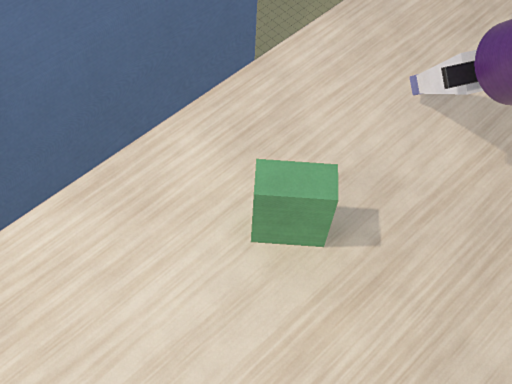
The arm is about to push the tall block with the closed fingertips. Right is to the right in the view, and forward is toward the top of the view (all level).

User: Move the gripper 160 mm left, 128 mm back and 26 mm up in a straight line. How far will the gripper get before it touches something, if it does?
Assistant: About 133 mm
